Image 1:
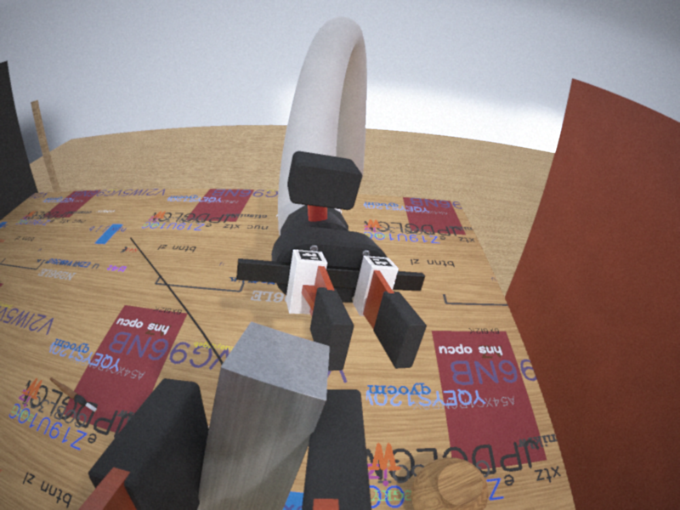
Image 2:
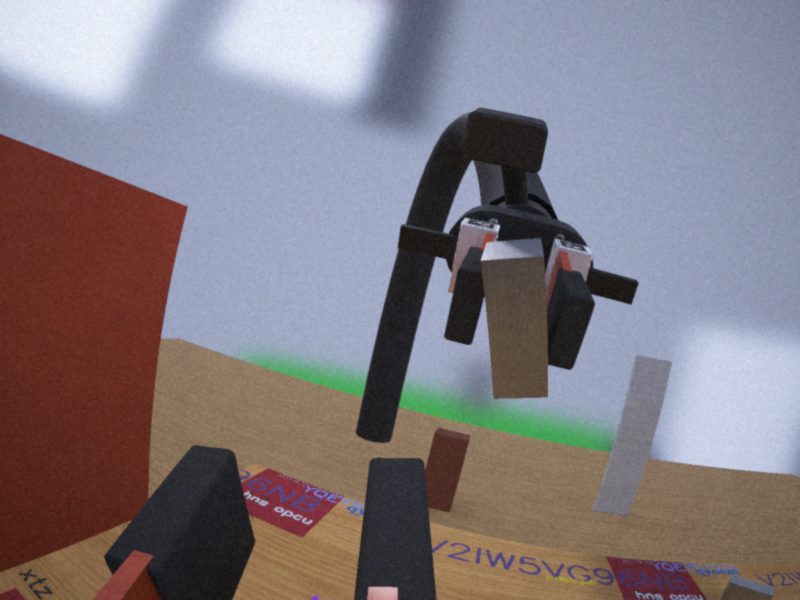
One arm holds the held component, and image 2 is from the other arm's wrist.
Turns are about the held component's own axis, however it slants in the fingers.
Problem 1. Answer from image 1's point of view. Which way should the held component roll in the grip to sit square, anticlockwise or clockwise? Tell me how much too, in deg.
Anticlockwise, 18.0 deg

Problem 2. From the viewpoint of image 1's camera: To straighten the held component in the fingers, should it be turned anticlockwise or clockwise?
Anticlockwise

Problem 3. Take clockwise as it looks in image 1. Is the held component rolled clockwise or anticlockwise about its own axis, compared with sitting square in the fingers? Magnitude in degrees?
Clockwise, 18.0 deg

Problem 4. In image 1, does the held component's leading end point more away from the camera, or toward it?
Away

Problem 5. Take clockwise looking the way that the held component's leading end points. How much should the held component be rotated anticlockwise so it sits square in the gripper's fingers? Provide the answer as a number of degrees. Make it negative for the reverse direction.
18.0
